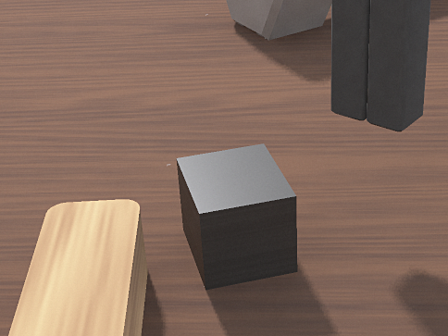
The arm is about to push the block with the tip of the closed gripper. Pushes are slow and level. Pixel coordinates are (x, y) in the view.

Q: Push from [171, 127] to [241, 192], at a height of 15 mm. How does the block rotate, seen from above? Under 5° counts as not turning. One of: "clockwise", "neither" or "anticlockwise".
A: clockwise
